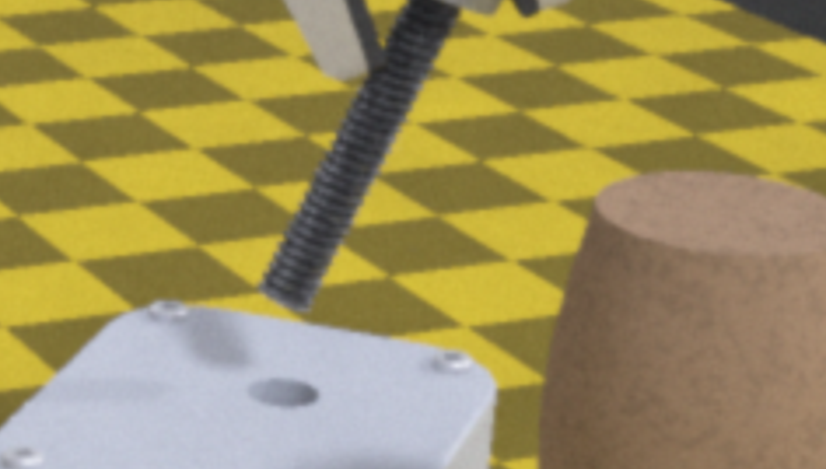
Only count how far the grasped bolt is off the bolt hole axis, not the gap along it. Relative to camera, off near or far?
Far
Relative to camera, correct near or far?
Near
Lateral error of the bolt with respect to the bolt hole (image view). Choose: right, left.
Left
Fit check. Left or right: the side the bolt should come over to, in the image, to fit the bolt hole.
Right
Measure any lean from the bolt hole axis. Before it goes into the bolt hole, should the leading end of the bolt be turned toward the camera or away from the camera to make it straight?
away
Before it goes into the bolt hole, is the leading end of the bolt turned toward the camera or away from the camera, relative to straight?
toward
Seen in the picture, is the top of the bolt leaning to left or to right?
right
